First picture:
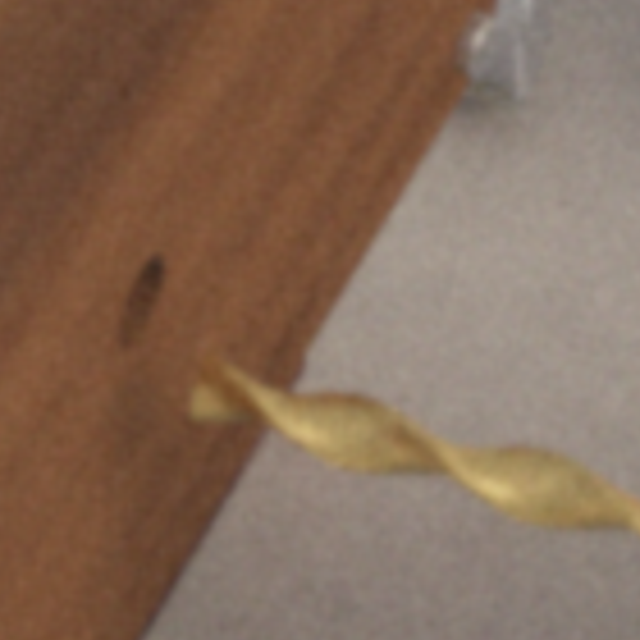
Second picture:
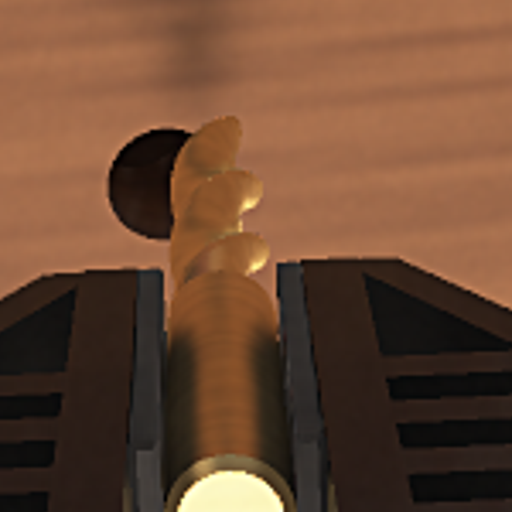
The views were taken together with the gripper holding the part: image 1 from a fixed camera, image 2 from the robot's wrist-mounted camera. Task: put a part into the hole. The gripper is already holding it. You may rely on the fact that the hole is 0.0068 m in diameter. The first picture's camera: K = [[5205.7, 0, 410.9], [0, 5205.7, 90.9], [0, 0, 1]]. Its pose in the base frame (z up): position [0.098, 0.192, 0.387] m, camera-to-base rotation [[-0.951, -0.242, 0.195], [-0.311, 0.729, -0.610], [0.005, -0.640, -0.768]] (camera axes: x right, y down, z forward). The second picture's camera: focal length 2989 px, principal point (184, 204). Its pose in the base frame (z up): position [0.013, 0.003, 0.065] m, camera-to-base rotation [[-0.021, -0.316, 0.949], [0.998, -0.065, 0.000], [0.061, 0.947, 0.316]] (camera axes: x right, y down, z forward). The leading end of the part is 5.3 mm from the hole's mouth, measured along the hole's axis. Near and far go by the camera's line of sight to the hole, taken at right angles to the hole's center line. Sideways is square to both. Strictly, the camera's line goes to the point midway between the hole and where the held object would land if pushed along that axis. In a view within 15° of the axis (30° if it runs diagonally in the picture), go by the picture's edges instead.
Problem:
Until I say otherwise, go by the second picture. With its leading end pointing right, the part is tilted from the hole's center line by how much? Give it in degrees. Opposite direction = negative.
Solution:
+6
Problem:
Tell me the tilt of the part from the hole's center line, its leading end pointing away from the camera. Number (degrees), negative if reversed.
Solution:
+7
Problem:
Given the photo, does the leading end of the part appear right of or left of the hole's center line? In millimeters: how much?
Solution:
3.3 mm right
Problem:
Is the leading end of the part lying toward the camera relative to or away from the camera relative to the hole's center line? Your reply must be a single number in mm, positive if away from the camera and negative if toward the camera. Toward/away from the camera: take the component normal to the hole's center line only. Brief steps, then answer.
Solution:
The second picture: leading end at (215, 155), hole at (165, 184)
The first picture: leading end at (199, 386), hole at (141, 303)
Let g be the gap along the axis, d the offset away from the second picture's camera, and s the offset to the right in the second picture
s ≈ 3.3 mm
In the second picture it looks -0.3 mm out along the axis: 0.33 g + 0.94 d - 0.03 s = -0.3
In the first picture it looks 5.4 mm out along the axis: 0.95 g - 0.29 d - 0.07 s = 5.4
Solving: g = 5.3 mm, d = -2.1 mm
Answer: -2.1
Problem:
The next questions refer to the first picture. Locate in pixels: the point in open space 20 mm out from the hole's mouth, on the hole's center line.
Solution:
(421, 410)
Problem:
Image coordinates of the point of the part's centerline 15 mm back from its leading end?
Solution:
(420, 451)
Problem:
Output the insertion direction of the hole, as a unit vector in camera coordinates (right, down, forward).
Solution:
[-0.91, -0.33, 0.27]
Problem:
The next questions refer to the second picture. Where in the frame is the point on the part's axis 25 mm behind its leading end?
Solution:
(220, 278)
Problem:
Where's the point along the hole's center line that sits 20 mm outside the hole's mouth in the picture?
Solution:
(218, 300)
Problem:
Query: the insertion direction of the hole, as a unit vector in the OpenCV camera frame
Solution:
[-0.14, -0.31, 0.94]
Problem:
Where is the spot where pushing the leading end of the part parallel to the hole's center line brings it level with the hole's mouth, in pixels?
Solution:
(201, 128)
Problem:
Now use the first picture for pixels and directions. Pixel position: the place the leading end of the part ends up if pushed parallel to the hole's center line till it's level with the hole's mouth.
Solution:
(127, 358)
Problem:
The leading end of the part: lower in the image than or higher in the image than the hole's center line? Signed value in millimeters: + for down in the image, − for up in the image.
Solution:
+3.6
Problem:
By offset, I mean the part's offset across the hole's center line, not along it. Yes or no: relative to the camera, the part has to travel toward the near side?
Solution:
Yes
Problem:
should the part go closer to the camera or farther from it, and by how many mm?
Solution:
closer to the camera, 1.4 mm
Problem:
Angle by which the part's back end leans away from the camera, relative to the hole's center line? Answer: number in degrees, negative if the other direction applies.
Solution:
+8
